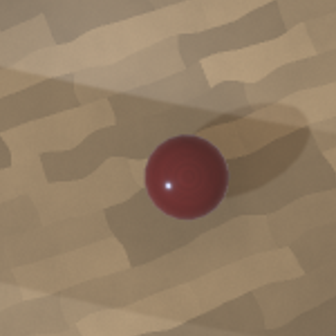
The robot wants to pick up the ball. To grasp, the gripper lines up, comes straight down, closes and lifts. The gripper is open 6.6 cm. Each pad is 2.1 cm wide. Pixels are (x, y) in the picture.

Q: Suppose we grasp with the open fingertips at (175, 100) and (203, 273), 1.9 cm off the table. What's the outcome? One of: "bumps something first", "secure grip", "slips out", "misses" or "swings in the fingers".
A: secure grip
